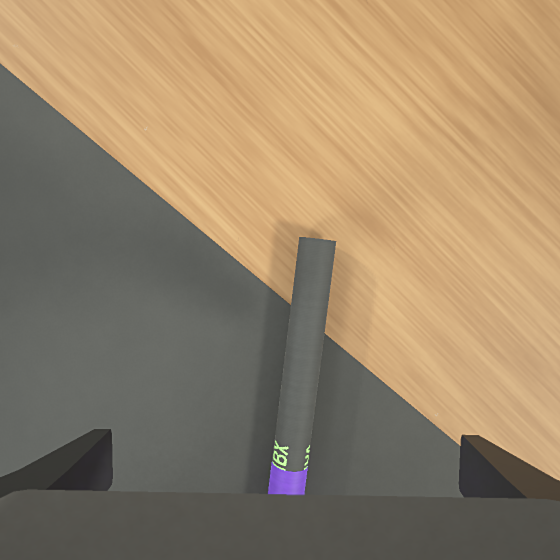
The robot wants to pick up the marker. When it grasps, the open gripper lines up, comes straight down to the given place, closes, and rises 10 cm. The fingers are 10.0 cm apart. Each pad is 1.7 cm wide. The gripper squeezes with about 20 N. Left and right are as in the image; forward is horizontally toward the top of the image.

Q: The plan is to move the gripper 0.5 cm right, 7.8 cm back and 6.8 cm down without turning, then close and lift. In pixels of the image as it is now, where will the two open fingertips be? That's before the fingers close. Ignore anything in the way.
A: (186, 549) and (406, 554)

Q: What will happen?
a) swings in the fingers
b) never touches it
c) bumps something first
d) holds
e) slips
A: d

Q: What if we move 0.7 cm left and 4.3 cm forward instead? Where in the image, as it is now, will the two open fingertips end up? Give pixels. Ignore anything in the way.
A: (84, 307) and (440, 311)

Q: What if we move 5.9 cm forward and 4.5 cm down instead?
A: (154, 250) and (418, 253)
